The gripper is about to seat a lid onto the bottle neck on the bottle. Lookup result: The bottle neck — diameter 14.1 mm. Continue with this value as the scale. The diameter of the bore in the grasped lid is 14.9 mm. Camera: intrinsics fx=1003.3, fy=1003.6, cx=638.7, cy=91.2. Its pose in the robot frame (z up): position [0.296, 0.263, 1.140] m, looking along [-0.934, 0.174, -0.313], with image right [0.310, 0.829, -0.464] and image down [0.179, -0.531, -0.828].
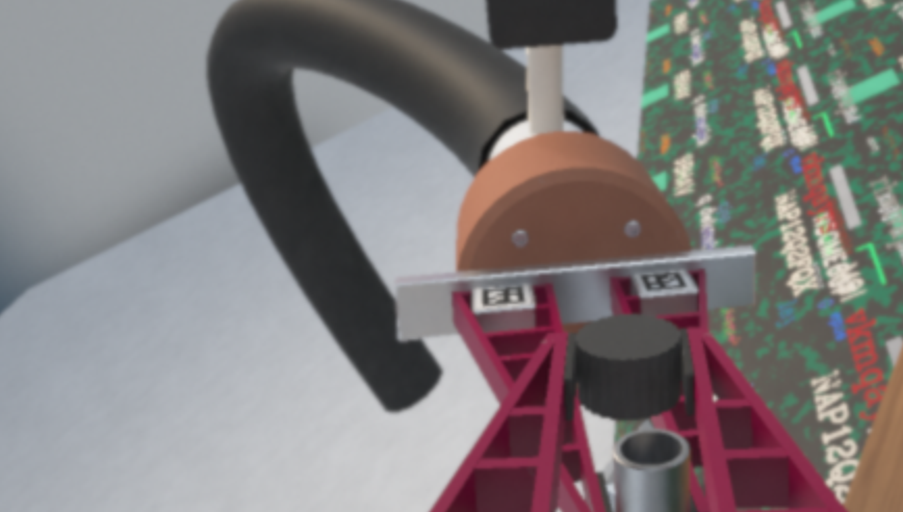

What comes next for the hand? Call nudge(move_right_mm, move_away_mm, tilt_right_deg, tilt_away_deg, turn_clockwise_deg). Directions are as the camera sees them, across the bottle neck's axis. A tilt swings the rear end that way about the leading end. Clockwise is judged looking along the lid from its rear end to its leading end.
nudge(3.6, 0.7, 0, 0, 0)
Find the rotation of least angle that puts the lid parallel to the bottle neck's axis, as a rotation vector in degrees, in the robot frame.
[0, 0, 0]
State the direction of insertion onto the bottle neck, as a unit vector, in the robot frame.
[0.00, -0.46, -0.89]
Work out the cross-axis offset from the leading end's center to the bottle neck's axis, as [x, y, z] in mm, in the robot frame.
[0.4, 3.2, -1.7]
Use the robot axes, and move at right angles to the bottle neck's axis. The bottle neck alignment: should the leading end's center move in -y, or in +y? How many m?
0.0032 m +y
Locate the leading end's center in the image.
x=629, y=394
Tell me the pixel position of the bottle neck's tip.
x=651, y=448
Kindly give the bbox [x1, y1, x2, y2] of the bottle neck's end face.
[612, 428, 689, 469]
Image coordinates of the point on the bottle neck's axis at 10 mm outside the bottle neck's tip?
x=649, y=398
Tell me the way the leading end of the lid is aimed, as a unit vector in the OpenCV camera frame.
[0.03, 0.98, 0.20]
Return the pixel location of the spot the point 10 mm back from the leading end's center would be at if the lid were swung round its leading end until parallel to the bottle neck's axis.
x=628, y=342
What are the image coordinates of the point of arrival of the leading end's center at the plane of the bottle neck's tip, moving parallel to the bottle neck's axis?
x=631, y=450
